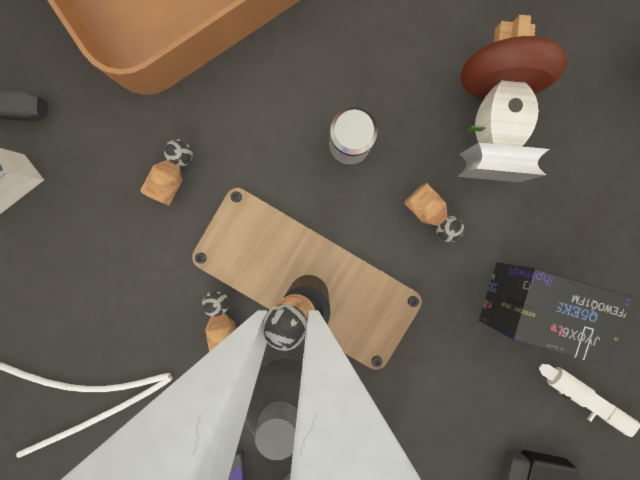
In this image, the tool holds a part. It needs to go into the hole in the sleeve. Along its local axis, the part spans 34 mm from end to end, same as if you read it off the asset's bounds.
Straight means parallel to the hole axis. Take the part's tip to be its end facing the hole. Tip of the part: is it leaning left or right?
Right.

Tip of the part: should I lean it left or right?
Left.

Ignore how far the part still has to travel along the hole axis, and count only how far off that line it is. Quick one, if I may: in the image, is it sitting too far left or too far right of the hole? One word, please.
left

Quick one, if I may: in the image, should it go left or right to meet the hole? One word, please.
right

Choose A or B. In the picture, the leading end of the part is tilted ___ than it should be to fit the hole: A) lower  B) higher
A

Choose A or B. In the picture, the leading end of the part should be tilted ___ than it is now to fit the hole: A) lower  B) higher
B

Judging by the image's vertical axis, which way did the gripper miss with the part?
Up

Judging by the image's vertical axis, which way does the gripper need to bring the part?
Down

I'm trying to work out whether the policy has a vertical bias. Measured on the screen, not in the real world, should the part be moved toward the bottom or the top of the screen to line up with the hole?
Bottom
